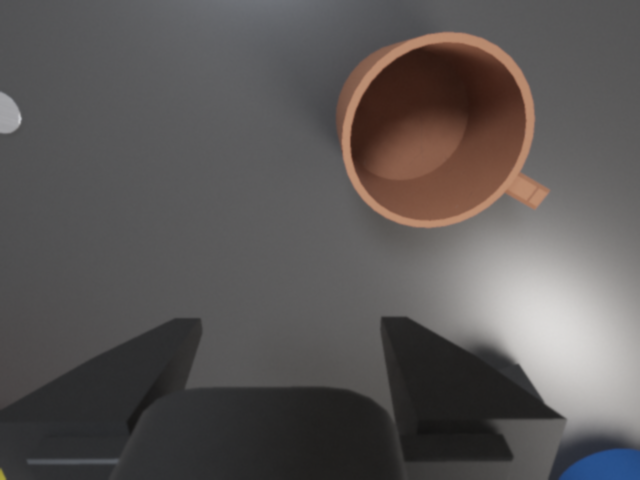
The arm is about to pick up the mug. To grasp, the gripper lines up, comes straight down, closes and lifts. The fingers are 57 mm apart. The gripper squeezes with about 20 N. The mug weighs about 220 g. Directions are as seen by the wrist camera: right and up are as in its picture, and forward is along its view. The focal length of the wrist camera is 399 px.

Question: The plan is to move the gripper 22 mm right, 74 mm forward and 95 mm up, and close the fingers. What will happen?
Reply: It's held firmly, and lifts cleanly.

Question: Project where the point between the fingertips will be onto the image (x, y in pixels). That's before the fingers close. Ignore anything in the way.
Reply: (344, 104)
